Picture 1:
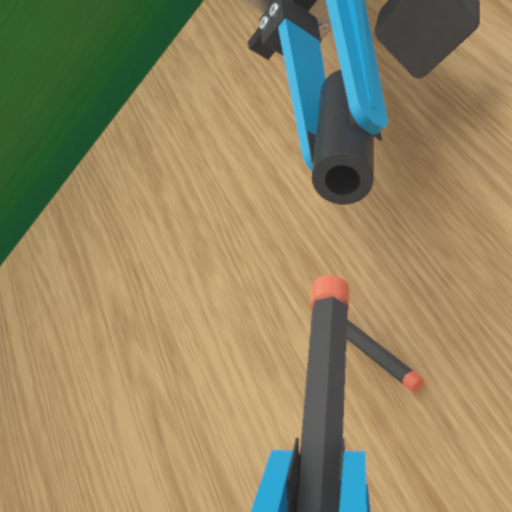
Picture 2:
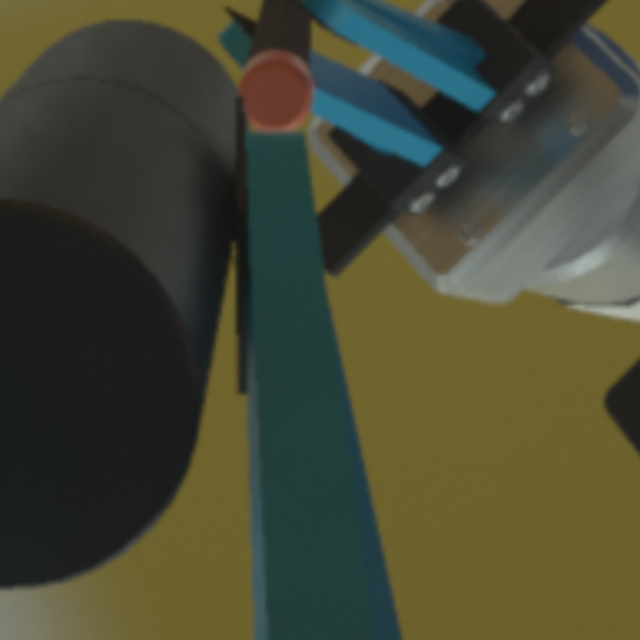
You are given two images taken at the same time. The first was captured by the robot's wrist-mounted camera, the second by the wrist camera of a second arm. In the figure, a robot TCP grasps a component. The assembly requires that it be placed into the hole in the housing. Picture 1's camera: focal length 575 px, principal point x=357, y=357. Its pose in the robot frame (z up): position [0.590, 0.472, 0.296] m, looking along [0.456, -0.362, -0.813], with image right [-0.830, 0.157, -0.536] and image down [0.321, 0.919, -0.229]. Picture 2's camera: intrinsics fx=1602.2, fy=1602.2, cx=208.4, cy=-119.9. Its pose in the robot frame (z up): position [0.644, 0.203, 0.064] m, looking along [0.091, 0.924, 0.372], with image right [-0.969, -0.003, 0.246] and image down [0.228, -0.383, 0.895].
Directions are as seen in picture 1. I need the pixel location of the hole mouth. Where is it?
x=342, y=180
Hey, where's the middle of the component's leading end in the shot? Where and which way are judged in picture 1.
x=331, y=286
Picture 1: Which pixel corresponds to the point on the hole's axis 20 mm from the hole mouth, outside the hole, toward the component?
x=340, y=215
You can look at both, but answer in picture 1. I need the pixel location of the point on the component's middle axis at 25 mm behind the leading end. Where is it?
x=326, y=358
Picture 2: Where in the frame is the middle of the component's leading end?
x=274, y=98
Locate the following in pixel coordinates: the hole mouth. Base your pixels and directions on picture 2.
x=128, y=139
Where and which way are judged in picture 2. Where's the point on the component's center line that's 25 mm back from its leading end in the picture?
x=280, y=61
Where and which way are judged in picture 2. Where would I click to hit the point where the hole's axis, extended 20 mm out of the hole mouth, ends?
x=151, y=93
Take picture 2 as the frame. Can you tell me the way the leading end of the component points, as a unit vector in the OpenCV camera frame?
[-0.07, 0.09, -0.99]
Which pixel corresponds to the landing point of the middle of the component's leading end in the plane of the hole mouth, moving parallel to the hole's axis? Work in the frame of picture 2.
x=250, y=260
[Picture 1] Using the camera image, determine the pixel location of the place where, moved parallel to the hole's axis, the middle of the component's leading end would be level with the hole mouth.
x=339, y=141
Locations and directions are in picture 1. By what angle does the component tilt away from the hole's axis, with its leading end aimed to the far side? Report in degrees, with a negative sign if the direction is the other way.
0
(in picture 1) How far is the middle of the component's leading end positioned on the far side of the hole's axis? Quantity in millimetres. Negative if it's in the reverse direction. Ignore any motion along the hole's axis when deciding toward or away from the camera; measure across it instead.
-16.1
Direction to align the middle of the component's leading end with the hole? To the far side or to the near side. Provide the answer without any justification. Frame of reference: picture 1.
Far side
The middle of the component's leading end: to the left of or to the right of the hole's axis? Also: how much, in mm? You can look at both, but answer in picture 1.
1.8 mm left
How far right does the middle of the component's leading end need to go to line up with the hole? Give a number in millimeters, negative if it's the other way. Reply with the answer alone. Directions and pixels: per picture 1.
1.8
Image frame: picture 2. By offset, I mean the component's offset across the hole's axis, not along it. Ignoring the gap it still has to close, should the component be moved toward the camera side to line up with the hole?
Yes
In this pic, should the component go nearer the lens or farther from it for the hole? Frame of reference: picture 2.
Nearer
